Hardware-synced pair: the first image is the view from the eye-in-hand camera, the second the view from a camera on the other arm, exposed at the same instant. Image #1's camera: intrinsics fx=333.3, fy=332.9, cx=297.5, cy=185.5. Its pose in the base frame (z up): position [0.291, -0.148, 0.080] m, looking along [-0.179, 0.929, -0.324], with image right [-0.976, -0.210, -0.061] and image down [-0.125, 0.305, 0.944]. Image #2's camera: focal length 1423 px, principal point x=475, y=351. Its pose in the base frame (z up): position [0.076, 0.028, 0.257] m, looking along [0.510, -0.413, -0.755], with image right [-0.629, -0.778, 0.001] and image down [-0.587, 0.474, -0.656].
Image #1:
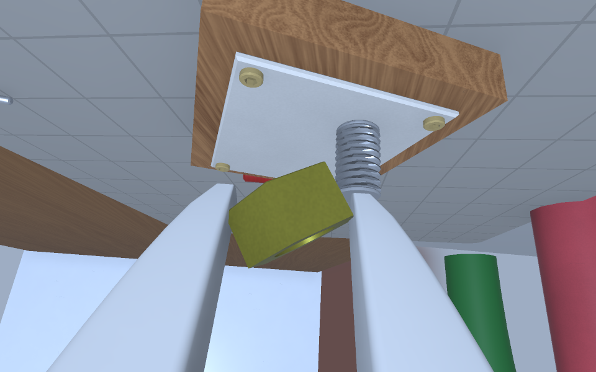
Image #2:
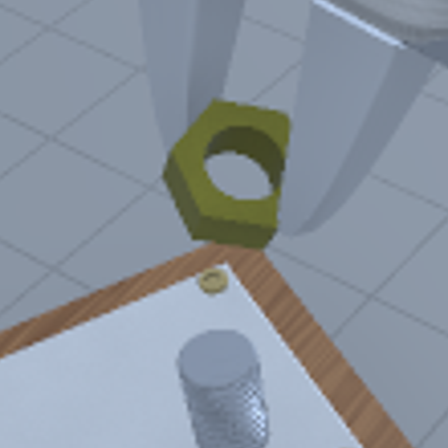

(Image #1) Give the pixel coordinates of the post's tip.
x=357, y=196
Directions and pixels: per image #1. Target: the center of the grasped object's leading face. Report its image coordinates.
x=280, y=191
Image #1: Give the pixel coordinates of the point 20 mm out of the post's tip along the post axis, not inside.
x=357, y=256
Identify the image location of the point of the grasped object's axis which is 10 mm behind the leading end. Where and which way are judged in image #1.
x=298, y=228
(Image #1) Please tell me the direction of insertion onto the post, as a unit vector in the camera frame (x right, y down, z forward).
[0.06, -0.94, 0.32]
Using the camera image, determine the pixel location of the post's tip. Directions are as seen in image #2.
x=216, y=356
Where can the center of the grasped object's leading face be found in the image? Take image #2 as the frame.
x=232, y=188
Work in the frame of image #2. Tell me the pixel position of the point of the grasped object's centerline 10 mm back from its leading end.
x=241, y=169
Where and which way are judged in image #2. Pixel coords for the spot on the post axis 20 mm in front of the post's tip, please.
x=202, y=286
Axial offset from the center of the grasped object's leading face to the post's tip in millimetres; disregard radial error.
9.3 mm
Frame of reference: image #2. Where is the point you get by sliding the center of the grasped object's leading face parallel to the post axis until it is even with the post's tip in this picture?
x=238, y=221
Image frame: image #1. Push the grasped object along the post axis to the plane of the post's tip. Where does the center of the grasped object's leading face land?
x=283, y=157
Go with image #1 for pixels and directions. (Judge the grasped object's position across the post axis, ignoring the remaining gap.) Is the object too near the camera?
Yes
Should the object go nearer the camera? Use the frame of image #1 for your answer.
No
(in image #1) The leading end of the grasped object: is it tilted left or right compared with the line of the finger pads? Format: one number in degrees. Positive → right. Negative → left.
-29.7
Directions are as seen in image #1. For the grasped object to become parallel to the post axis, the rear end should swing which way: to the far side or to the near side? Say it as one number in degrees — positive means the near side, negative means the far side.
7.4
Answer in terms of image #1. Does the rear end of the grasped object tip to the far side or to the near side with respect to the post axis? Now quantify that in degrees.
7.4° to the far side
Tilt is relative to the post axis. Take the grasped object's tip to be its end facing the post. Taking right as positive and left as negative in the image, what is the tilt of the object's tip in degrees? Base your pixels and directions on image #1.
-29.1°
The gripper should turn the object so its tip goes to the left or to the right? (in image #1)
So the tip goes to the right.
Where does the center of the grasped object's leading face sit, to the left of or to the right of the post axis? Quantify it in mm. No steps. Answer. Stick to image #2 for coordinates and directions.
9.4 mm right
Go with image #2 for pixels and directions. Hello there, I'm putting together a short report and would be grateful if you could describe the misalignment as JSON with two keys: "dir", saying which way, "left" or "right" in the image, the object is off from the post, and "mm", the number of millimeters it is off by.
{"dir": "right", "mm": 9.4}
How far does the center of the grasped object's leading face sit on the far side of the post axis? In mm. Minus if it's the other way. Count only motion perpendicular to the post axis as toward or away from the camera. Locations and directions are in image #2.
37.0
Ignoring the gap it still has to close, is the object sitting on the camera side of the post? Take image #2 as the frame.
No
